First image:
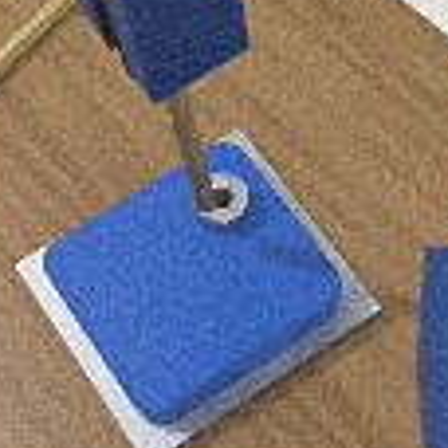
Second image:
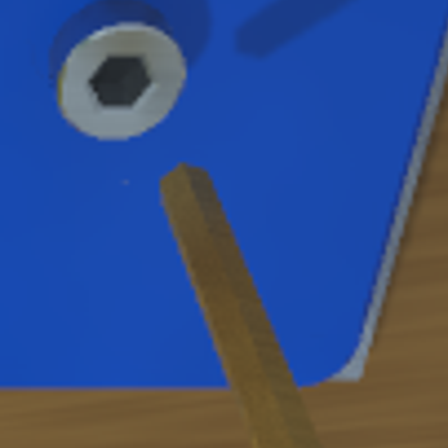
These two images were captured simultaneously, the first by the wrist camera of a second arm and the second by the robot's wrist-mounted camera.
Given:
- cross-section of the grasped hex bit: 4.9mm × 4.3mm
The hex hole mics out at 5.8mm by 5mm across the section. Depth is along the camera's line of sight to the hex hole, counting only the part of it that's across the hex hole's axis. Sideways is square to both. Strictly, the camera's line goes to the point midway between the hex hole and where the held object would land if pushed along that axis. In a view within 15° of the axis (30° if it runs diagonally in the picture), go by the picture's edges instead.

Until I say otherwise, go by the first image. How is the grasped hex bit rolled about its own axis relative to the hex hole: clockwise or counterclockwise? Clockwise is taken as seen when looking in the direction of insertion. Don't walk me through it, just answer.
clockwise
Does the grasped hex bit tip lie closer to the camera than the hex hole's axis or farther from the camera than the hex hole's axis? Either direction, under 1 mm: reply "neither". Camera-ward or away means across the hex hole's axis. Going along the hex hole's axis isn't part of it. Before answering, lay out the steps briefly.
The first image: tip at [206, 204], hex hole at [220, 196]
The second image: tip at [183, 184], hex hole at [121, 85]
Let g be the gap along the axis, d the offset away from the first image's camera, and s the offset to the right in the first image
s ≈ -3.2 mm
In the first image it looks -0.9 mm out along the axis: 0.49 g + 0.87 d + 0.01 s = -0.9
In the second image it looks 10.5 mm out along the axis: 0.49 g - 0.63 d - 0.6 s = 10.5
Solving: g = 9.4 mm, d = -6.3 mm
Answer: closer
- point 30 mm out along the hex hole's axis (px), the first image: [201, 121]
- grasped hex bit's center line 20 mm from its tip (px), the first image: [192, 154]
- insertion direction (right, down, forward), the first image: [0.04, 0.38, 0.92]
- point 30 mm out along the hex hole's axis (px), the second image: [184, 253]
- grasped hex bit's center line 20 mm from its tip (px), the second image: [229, 302]
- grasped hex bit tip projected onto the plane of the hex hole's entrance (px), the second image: [164, 135]
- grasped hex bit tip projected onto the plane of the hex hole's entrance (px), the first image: [212, 225]
